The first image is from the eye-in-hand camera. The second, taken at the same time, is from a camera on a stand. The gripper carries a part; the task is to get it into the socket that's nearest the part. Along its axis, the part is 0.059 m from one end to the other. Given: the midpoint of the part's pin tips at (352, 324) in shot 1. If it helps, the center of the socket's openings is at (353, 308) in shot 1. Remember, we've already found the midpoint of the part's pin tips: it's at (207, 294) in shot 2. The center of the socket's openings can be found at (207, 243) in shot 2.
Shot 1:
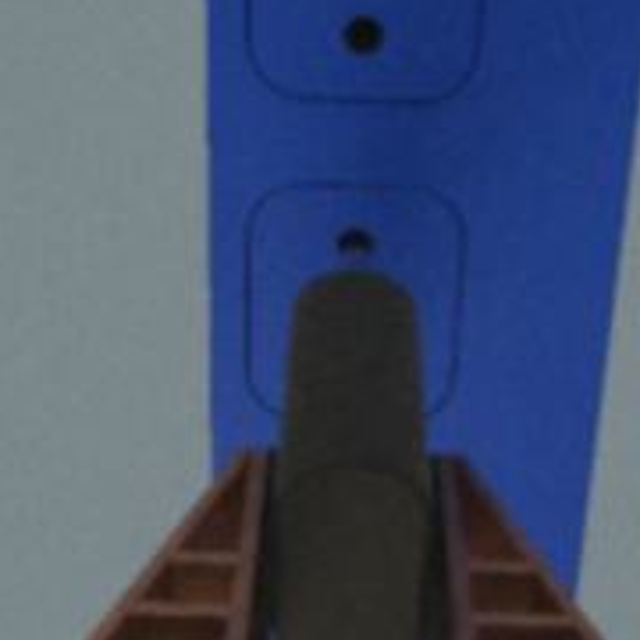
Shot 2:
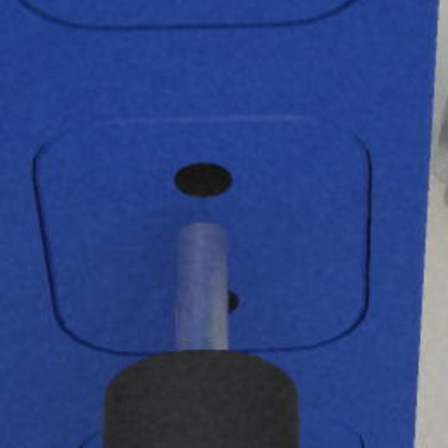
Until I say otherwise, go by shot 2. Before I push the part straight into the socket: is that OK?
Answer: Yes. It's lined up and straight, so guide it straight in.

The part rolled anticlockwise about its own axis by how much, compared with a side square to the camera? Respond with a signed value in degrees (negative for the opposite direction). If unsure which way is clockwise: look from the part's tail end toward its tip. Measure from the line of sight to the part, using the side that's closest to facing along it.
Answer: 3
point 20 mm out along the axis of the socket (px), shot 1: (351, 379)
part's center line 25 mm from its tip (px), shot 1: (351, 420)
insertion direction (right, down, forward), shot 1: [0.01, -0.48, 0.88]
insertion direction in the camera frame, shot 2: [-0.07, -0.76, 0.65]
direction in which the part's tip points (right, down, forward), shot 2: [-0.06, -0.75, 0.65]
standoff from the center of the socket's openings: 5.4 mm
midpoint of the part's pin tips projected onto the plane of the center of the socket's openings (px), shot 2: (207, 245)
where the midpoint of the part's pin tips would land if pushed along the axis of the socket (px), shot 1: (353, 306)

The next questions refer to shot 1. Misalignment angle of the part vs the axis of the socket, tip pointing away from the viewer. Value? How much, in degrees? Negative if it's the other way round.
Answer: 0
